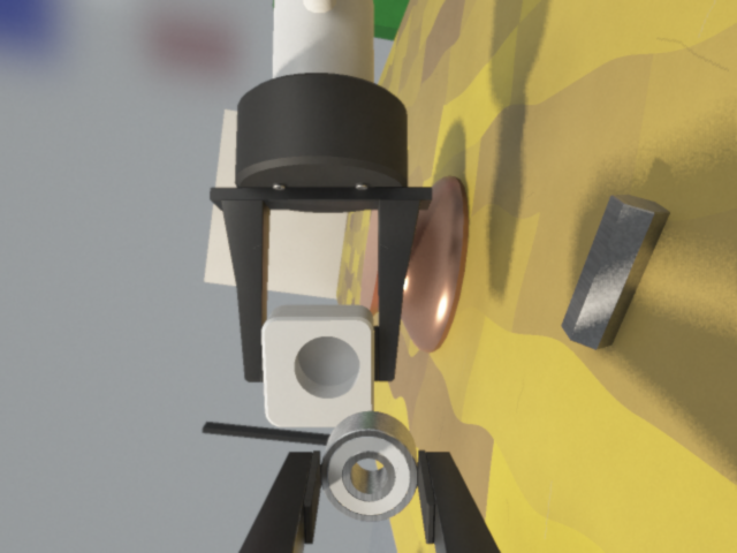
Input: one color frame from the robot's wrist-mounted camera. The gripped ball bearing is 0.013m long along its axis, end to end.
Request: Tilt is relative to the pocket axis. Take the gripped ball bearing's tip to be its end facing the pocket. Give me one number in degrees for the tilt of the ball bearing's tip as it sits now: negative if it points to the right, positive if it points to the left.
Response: -4°

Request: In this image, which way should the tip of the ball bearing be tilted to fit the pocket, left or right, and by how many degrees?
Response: Left, 4 degrees

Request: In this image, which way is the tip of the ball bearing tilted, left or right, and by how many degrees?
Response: Right, 4 degrees

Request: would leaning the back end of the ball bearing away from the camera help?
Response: yes

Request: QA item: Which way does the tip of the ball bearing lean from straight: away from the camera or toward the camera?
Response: The tip leans 4° away from the camera.

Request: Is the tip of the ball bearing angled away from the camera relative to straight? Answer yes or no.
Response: yes

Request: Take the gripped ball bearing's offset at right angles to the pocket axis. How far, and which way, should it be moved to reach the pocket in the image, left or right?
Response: 17.1 mm left

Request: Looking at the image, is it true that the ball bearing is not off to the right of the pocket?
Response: No

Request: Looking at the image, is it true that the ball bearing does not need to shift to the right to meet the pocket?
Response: Yes
